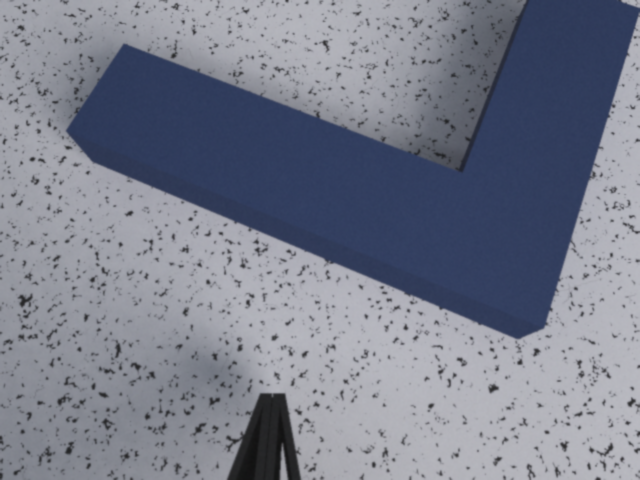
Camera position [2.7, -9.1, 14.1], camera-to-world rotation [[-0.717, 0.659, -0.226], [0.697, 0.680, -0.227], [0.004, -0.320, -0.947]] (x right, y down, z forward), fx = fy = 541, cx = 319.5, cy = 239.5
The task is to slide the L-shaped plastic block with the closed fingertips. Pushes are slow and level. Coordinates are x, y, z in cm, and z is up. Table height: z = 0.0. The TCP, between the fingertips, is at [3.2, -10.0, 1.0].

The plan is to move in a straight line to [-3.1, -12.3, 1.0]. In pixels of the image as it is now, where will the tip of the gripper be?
[390, 174]

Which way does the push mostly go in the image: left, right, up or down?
up

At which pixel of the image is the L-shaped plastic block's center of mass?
[398, 156]

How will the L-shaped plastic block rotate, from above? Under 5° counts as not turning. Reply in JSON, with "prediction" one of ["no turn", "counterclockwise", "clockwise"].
{"prediction": "no turn"}

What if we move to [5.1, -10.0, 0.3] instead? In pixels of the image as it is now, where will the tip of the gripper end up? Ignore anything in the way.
[216, 471]

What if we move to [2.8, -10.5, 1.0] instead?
[273, 382]
